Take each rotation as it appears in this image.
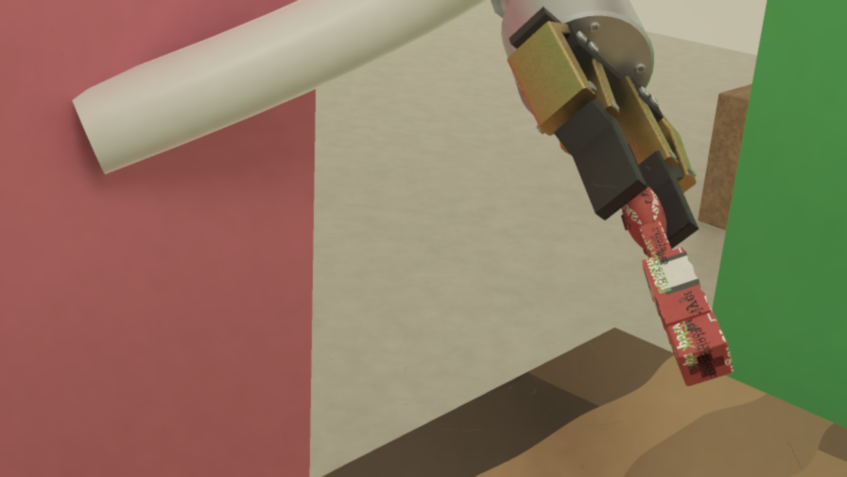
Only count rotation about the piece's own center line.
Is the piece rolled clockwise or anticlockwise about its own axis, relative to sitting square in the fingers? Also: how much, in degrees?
Clockwise, 26°
